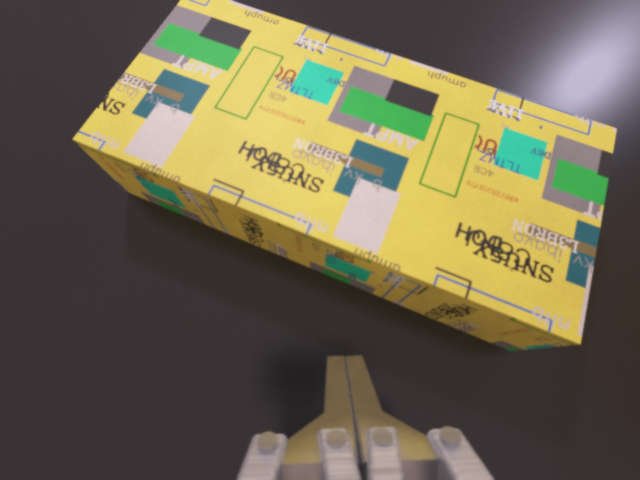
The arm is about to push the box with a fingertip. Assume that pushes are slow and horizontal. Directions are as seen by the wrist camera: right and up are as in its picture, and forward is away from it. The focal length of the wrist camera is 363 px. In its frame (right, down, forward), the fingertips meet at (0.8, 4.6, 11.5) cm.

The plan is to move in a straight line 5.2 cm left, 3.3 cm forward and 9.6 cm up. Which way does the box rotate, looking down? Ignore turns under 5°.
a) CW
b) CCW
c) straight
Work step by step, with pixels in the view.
The push goes from (344, 383) to (212, 116).
In the view, it goes mostly up.
The center of mass is at (346, 163). Projected to the push's height, it's at (344, 172).
The push's line passes left of the center of mass.
Pushing up, left of the center of mass, turns it clockwise.
Answer: a
